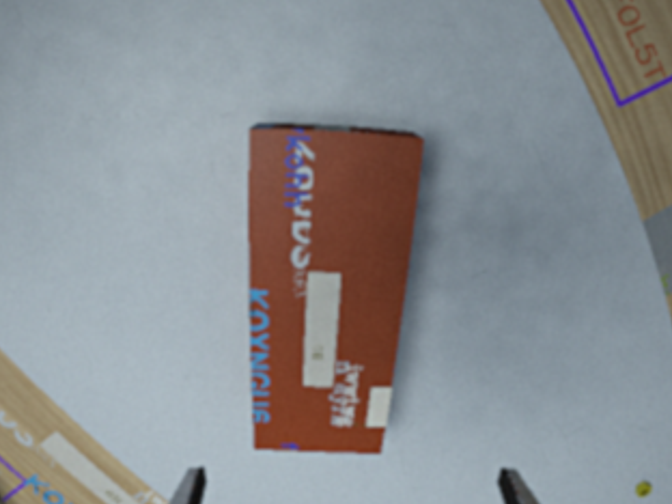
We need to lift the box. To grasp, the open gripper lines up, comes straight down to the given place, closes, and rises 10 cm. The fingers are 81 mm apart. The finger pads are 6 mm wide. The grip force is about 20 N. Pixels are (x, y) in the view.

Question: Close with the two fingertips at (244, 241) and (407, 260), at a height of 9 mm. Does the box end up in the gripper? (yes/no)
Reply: yes
